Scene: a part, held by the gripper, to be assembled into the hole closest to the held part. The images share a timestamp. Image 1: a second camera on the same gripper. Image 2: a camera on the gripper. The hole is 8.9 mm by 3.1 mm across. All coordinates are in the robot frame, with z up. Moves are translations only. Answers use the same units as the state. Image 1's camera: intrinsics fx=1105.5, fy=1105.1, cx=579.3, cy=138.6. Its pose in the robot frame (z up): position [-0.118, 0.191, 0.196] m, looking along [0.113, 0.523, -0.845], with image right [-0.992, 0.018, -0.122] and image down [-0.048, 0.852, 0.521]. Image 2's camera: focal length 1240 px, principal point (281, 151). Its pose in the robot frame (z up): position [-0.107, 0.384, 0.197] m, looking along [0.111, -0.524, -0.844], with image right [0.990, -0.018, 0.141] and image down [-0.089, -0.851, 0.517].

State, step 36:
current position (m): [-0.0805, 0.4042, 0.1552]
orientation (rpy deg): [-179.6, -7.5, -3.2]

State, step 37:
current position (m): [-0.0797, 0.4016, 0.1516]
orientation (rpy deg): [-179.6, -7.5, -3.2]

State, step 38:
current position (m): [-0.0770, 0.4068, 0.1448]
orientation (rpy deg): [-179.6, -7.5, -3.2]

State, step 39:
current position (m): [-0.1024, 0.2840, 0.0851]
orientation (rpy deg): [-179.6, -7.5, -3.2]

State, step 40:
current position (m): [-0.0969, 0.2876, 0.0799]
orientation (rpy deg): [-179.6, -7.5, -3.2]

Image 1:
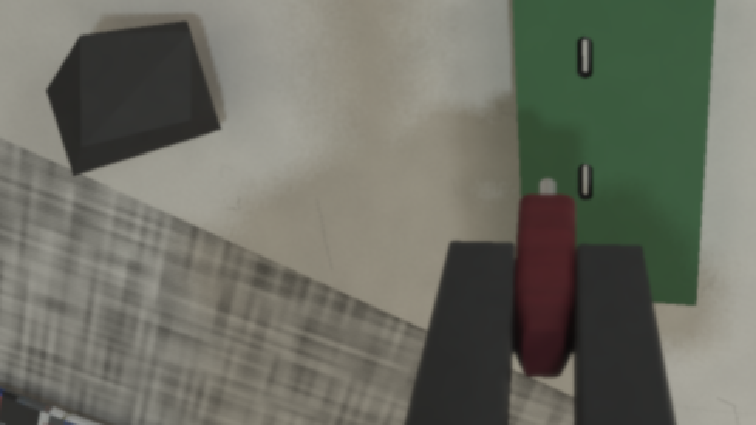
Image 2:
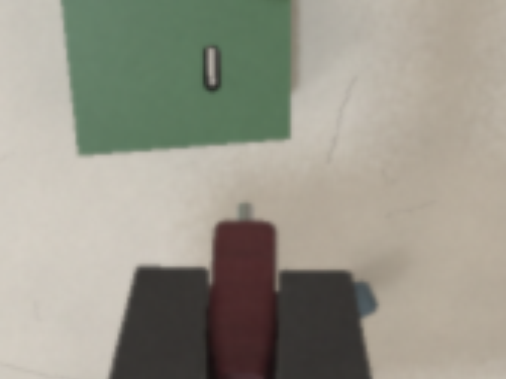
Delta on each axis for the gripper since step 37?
[-0.0172, -0.1140, -0.0717]

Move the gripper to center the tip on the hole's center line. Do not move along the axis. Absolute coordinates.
[-0.0971, 0.2874, 0.0799]

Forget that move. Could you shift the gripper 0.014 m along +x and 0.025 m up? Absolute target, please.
[-0.0829, 0.2876, 0.1049]
